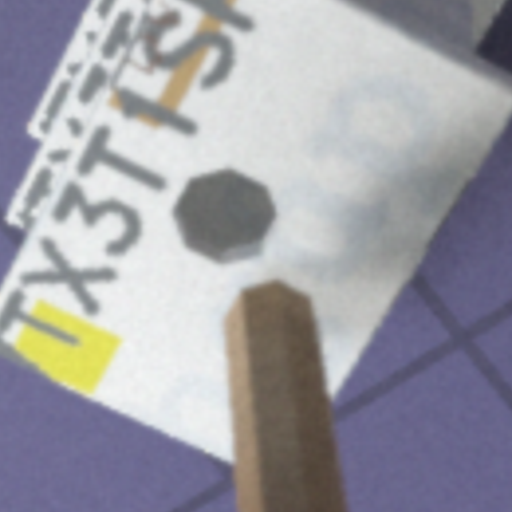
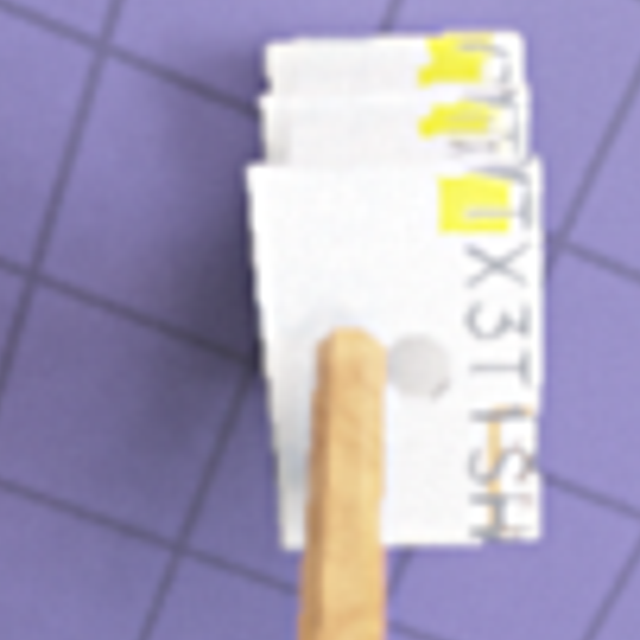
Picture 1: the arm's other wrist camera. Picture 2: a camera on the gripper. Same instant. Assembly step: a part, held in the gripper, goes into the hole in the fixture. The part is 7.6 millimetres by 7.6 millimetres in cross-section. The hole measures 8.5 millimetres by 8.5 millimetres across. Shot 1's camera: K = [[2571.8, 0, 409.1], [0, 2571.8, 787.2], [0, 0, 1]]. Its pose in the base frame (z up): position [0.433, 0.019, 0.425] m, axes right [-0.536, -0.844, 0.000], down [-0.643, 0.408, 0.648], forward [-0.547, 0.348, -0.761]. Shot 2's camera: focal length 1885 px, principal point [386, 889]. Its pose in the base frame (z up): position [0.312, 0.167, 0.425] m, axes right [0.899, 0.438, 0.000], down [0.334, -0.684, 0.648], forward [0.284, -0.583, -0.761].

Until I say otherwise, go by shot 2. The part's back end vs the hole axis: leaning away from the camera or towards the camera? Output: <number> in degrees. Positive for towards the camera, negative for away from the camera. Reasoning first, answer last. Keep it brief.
If it were straight, the part would be seen about 25° from end-on
It's seen about 34° from end-on
Its back end leans 34 - 25 = 9° away from the camera, so its tip points towards the camera
So: -9
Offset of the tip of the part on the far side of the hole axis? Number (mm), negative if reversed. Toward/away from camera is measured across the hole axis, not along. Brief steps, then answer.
Shot 2: tip at [350, 356], hole at [415, 371]
Shot 1: tip at [271, 325], hole at [225, 217]
Let g be the gap along the axis, d the offset away from shot 2's camera, and s the offset to the right in shot 2
s ≈ -7.0 mm
In shot 2 it looks -1.7 mm out along the axis: 0.43 g + 0.9 d + 0.03 s = -1.7
In shot 1 it looks 8.3 mm out along the axis: 0.47 g - 0.81 d - 0.35 s = 8.3
Solving: g = 5.3 mm, d = -4.2 mm
So: -4.2
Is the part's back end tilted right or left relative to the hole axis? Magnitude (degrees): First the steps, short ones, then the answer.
Tip at [350, 356]
30 mm back along its center line: [344, 540]
If it were straight, that would be at [346, 497]
The difference has a component of 2.5 px left
At about 10.53 px/mm, that's 2.5 / 10.53 = 0.2 mm
Its back end leans asin(0.2 / 30) = 0° that way
So: 0 degrees
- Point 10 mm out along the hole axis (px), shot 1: [218, 276]
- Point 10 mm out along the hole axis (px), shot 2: [416, 413]
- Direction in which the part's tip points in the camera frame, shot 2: [0.01, -0.76, 0.65]
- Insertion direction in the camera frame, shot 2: [0.00, -0.65, 0.76]
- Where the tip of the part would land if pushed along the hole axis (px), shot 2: [351, 335]
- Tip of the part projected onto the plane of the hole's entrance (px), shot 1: [273, 293]
